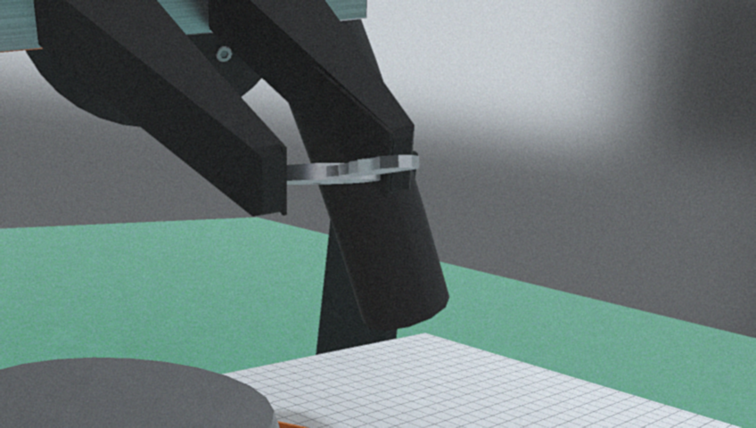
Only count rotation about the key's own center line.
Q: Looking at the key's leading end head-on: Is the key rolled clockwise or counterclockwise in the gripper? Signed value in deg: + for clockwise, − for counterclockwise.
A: +8
